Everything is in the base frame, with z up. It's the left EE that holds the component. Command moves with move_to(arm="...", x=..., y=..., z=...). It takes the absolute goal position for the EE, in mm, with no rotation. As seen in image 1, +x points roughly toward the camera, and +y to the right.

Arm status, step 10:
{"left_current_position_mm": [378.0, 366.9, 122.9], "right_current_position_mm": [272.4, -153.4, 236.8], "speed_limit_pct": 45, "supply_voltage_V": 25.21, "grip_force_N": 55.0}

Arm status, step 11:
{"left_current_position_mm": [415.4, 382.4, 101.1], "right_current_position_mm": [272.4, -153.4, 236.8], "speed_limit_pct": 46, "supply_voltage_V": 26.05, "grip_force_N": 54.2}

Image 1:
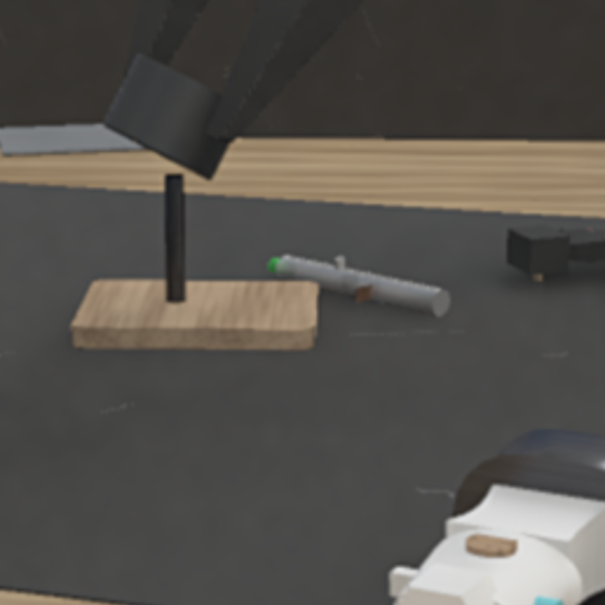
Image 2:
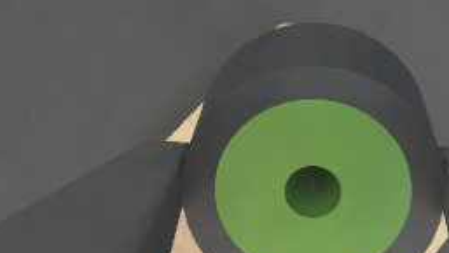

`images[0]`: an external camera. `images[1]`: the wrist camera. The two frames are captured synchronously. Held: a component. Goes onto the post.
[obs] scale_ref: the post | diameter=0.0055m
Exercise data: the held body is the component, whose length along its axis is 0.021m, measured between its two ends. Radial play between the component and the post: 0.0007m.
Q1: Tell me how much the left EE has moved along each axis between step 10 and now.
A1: [37.4, 15.5, -21.8]
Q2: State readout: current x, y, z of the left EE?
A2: [415.4, 382.4, 101.1]
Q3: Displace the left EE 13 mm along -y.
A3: move_to(arm="left", x=415.4, y=369.4, z=101.1)
